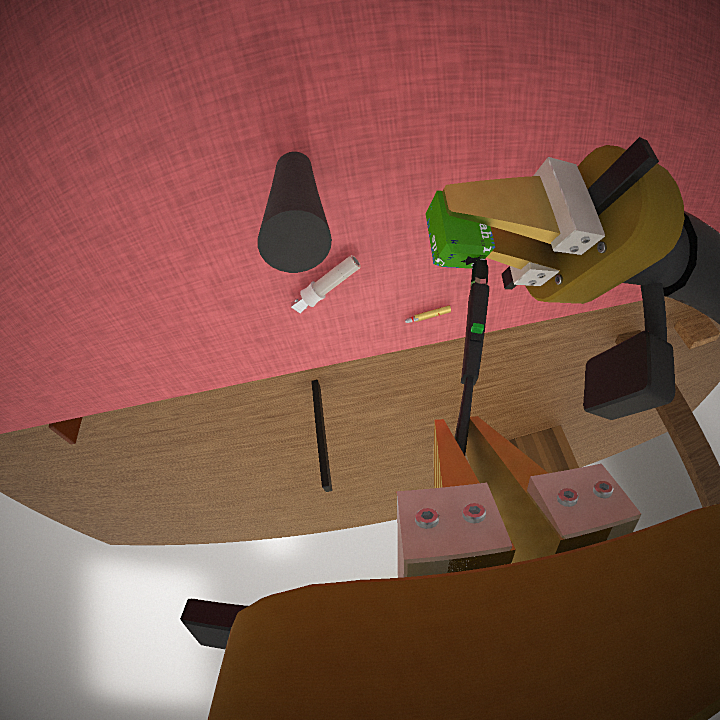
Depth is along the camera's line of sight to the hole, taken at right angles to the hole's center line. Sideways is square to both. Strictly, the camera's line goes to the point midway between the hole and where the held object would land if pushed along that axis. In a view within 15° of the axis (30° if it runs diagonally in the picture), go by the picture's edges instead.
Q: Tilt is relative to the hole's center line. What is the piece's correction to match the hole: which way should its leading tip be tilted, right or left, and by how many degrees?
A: Left, 12 degrees
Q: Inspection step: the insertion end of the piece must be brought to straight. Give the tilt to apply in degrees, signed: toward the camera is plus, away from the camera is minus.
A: 14°
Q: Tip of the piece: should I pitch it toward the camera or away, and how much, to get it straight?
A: Toward, 14°
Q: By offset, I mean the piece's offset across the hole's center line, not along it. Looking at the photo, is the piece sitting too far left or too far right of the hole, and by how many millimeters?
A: Too far right, 4 mm
